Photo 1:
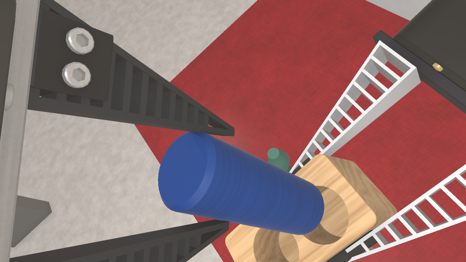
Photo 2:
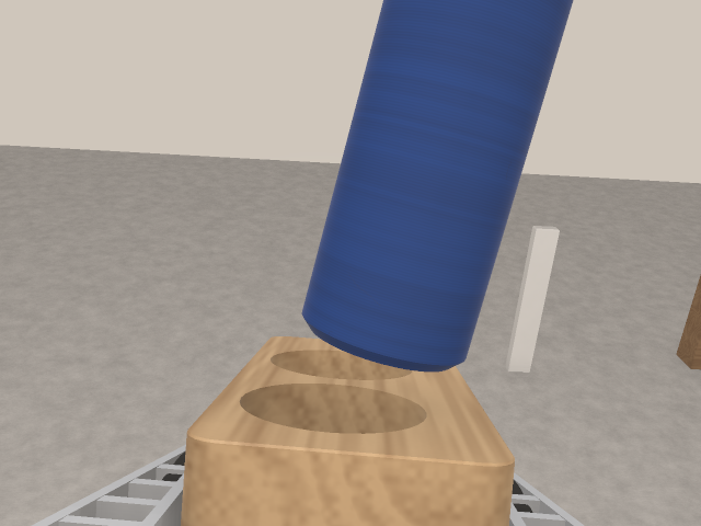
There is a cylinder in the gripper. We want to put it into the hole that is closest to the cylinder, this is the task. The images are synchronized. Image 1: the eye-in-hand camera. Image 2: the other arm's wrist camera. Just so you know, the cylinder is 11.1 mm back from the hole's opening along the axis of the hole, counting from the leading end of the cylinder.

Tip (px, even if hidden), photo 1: [300, 207]
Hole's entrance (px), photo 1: [319, 214]
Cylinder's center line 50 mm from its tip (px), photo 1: [245, 189]
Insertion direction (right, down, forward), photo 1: [0.62, 0.15, 0.77]
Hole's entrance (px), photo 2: [333, 405]
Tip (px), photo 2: [380, 343]
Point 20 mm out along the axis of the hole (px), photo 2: [342, 291]
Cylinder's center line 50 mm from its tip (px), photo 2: [459, 61]
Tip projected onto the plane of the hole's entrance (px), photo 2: [375, 405]
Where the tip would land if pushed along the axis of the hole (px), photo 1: [308, 206]

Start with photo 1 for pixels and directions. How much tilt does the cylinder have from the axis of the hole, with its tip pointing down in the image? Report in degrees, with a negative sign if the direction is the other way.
12

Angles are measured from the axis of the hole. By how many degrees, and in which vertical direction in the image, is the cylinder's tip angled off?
12° down

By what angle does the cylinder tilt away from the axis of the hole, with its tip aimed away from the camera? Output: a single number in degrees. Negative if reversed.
0

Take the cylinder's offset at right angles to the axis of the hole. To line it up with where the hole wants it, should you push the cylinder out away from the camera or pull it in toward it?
Pull in

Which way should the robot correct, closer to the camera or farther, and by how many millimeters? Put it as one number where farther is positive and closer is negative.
-5.6 mm

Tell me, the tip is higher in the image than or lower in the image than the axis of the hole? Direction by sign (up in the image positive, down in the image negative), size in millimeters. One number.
5.4

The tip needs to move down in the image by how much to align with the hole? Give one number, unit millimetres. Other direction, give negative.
5.4

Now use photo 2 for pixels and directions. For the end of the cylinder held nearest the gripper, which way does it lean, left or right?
right

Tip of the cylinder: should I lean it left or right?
Right.
